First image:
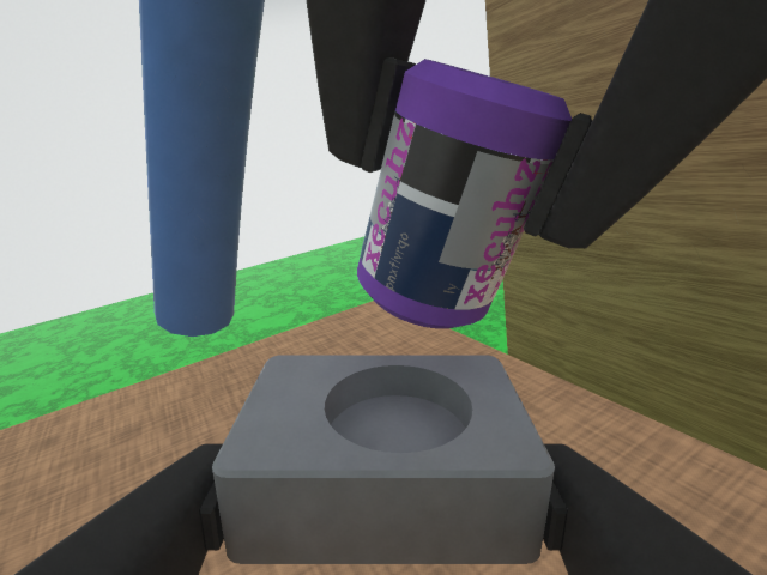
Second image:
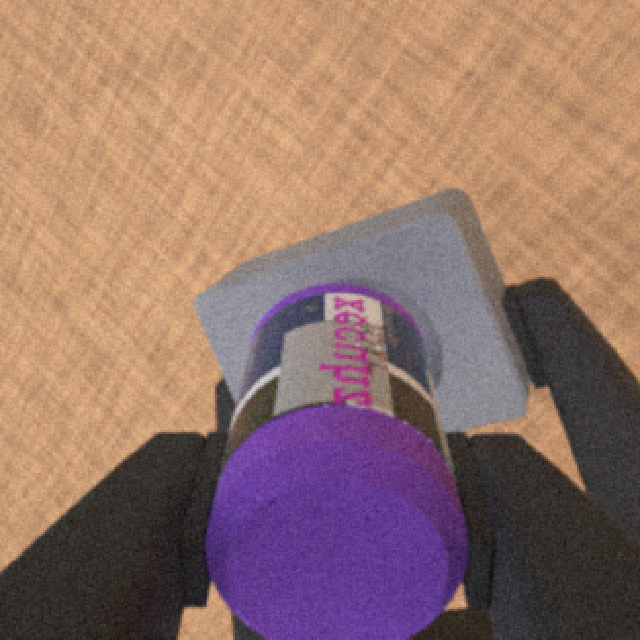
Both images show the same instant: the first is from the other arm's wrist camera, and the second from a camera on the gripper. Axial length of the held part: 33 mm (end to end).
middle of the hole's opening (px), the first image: (398, 402)
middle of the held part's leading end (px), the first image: (419, 294)
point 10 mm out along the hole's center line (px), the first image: (398, 347)
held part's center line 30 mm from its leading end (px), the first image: (483, 106)
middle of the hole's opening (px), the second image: (364, 352)
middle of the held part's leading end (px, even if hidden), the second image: (337, 355)
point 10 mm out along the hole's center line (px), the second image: (346, 384)
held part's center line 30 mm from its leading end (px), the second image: (336, 539)
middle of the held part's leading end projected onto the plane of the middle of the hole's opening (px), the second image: (369, 306)
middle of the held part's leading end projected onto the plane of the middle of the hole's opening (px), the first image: (417, 380)

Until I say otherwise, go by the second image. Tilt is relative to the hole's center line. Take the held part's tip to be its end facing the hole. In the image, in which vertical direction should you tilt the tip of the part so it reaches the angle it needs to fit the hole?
Down

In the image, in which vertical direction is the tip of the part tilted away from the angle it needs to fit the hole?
Up

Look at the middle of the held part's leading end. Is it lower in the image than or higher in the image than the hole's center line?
higher

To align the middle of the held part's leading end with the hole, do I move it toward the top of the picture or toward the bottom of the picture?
down

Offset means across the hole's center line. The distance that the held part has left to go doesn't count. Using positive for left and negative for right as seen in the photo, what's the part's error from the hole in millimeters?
-1 mm

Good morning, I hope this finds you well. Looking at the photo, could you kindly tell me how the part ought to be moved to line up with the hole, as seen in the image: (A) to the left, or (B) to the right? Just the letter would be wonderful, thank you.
A
